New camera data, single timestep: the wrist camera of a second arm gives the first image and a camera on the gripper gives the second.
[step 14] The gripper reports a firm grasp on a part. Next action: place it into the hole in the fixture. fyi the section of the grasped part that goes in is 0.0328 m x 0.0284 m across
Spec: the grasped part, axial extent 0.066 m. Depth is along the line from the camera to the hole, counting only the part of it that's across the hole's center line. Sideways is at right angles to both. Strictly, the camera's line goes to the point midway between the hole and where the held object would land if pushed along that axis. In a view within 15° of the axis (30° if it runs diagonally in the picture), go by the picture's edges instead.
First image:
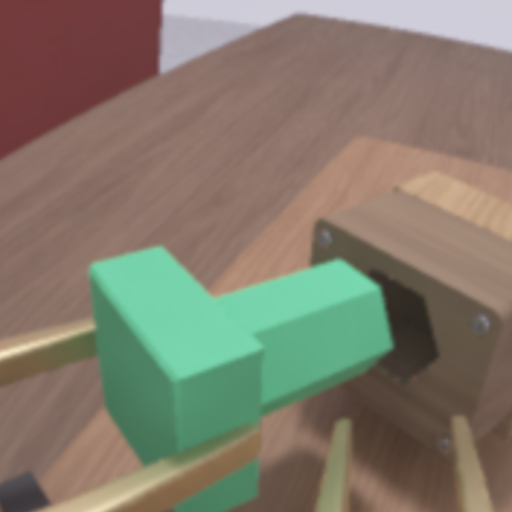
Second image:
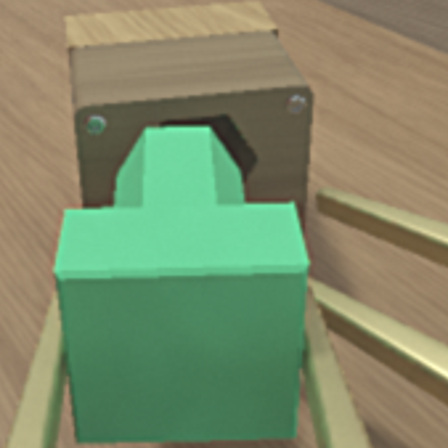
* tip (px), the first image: [352, 316]
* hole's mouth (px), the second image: [196, 166]
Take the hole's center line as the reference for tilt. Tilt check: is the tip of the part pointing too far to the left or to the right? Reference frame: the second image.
right
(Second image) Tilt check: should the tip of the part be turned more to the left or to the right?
left
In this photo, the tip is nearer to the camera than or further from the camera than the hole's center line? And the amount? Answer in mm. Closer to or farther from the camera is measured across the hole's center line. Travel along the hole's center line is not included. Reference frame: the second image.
6.0 mm nearer
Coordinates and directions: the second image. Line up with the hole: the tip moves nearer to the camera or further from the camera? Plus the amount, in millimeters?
6.0 mm further
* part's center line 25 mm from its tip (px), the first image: [279, 344]
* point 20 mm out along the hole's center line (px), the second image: [209, 208]
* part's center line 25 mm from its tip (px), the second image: [180, 231]
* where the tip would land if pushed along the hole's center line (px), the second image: [173, 154]
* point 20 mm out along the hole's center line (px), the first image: [342, 356]
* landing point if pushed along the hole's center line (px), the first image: [374, 304]
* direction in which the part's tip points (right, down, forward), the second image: [-0.01, -0.47, 0.88]
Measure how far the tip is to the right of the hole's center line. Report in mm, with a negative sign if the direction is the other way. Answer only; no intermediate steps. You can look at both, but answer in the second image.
-5.2
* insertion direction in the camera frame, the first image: [0.61, -0.31, 0.73]
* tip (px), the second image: [178, 173]
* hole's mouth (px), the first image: [388, 328]
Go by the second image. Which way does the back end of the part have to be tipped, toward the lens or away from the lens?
Away from the lens
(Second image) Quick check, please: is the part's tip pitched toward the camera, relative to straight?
No
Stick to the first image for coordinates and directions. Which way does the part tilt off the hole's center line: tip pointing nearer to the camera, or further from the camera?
nearer
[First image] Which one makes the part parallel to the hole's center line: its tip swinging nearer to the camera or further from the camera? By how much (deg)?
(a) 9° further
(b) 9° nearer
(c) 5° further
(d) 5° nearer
c
